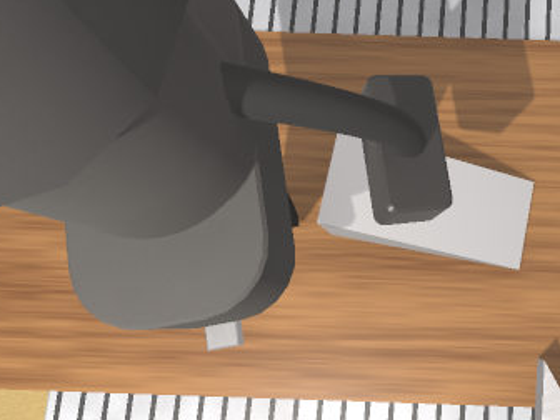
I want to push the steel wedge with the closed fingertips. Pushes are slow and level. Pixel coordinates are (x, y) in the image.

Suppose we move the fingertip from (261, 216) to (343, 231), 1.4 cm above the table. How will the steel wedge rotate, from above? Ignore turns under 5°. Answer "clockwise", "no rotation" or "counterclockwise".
counterclockwise

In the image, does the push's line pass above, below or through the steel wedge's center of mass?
Below it
